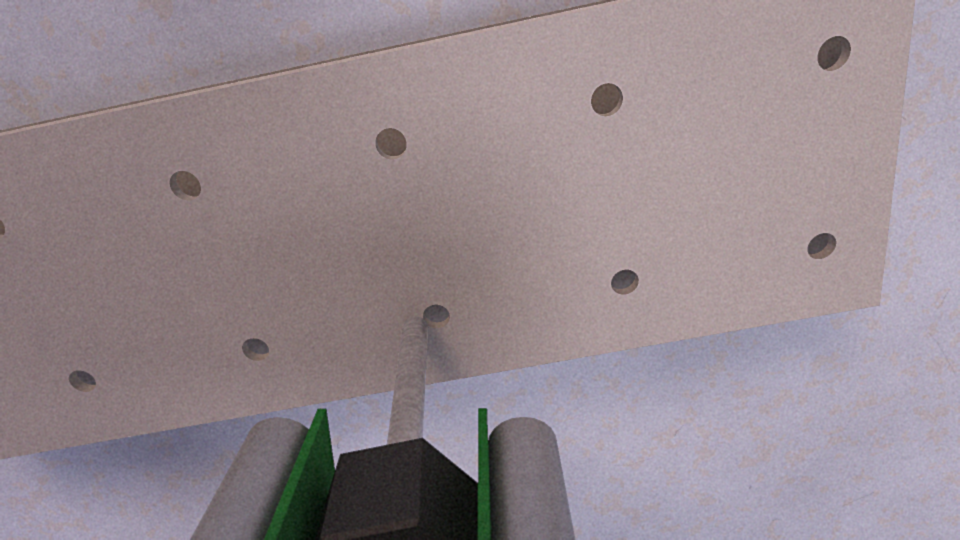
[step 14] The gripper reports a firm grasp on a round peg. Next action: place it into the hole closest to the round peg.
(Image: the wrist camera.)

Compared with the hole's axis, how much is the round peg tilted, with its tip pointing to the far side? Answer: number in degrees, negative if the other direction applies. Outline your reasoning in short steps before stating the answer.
If it were straight, the round peg would be seen about 31° from end-on
It's seen about 30° from end-on
Its back end leans 31 - 30 = 1° to the near side, so its tip points to the far side
Answer: 1

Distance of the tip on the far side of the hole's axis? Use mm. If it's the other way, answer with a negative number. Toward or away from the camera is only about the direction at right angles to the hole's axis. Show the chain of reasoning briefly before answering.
Tip at (415, 325), hole at (436, 316)
Gap along the axis ≈ 1.9 mm
Pushed straight in, it lands at (416, 320)
Its miss has a component of 6.6 px to the far side
Scale that way ≈ 4.52 px/mm
Offset = 6.6 / 4.52 = 1.5 mm
Answer: 1.5

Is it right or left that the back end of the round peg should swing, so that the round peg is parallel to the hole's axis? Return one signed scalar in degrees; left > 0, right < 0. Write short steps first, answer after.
Tip at (415, 325)
30 mm back along its center line: (405, 432)
If it were straight, that would be at (397, 432)
The difference has a component of 8.6 px right
At about 7.12 px/mm, that's 8.6 / 7.12 = 1.2 mm
Its back end leans asin(1.2 / 30) = 2° that way, so its tip points left
Answer: 2

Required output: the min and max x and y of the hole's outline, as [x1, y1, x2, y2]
[422, 304, 449, 328]

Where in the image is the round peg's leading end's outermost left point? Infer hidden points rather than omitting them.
(406, 324)

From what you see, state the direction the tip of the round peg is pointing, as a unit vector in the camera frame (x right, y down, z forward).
[-0.06, -0.41, 0.91]
